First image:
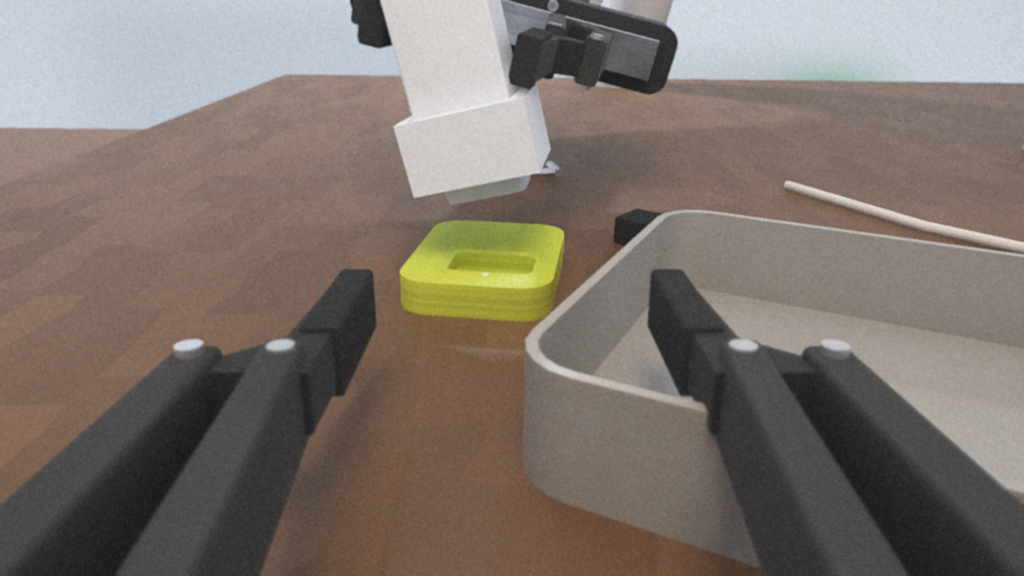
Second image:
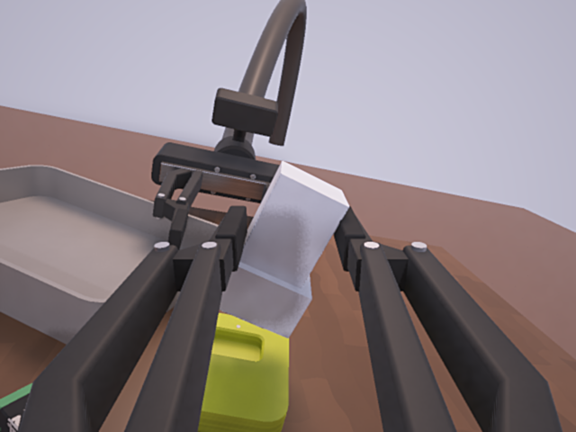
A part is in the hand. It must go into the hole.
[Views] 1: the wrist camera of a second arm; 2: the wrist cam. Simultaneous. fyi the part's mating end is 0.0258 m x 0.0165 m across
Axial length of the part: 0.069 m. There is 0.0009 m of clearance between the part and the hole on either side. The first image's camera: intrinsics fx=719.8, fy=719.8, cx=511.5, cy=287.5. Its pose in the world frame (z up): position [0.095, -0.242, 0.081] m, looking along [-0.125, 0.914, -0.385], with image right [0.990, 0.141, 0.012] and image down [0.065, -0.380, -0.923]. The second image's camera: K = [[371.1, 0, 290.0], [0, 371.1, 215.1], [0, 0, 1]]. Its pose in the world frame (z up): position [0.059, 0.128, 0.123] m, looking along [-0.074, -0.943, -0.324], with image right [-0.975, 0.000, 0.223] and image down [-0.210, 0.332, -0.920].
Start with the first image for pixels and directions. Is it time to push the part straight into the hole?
No. Swing the part's upper end 14° to the right and 2° nearer to the camera, pivoting on its lower end. Shift the part 0.7 mm to the right and 3.7 mm nearer to the camera. Then slide it straight in.

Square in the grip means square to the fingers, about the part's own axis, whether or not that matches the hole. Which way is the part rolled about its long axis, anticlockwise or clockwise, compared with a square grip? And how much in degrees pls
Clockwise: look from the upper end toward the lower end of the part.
0°
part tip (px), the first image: (490, 191)
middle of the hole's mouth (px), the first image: (492, 260)
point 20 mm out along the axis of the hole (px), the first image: (492, 201)
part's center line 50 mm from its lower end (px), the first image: (450, 30)
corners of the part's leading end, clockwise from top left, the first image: (459, 192), (530, 178), (524, 191), (448, 205)
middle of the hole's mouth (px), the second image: (234, 342)
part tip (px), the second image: (244, 310)
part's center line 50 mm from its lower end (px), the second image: (293, 220)
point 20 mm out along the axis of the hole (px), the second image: (242, 309)
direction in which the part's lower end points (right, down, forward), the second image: [-0.45, 0.84, 0.30]
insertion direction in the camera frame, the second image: [-0.22, 0.92, 0.32]
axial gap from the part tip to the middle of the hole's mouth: 22.1 mm
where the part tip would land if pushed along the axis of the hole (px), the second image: (236, 348)
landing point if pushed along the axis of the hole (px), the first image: (490, 256)

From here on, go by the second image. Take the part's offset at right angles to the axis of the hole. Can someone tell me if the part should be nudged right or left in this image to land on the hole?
It should be nudged left.

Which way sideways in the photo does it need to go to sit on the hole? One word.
left

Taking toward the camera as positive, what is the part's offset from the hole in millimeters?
3.5 mm

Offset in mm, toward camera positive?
3.5 mm
